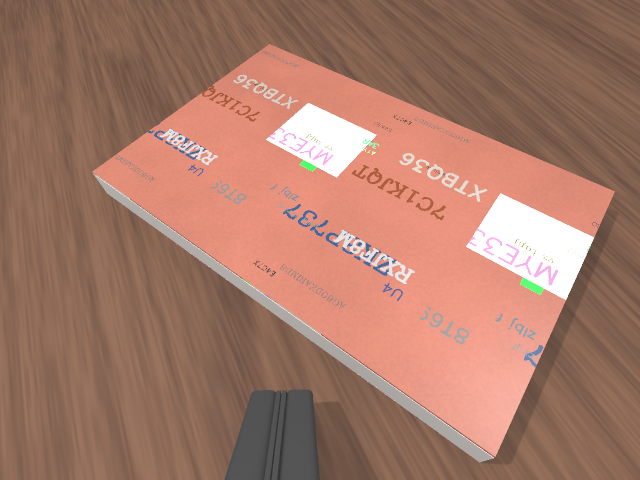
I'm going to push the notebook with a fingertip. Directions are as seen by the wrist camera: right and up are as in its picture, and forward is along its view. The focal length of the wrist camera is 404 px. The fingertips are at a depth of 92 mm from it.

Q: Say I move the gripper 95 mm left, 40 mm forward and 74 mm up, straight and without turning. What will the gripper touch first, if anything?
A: Nothing

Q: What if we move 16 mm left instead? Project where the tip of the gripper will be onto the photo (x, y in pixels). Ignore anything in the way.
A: [210, 410]
